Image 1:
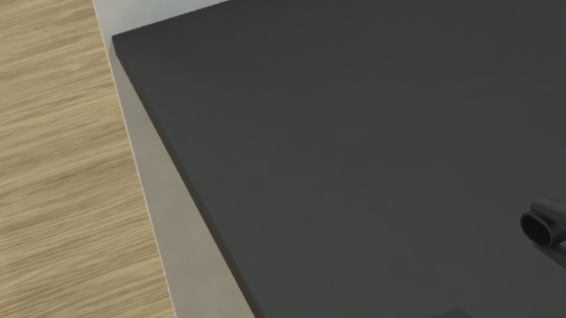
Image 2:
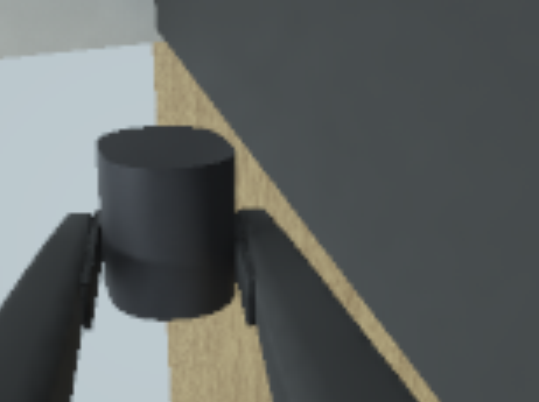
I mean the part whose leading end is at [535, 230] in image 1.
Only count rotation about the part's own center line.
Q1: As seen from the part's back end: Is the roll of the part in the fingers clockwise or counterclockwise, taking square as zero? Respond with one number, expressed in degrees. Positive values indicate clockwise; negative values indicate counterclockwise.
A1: -11
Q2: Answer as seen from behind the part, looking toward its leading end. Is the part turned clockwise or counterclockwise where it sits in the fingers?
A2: counterclockwise
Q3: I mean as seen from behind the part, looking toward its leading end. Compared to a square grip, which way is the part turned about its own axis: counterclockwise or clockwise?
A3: counterclockwise
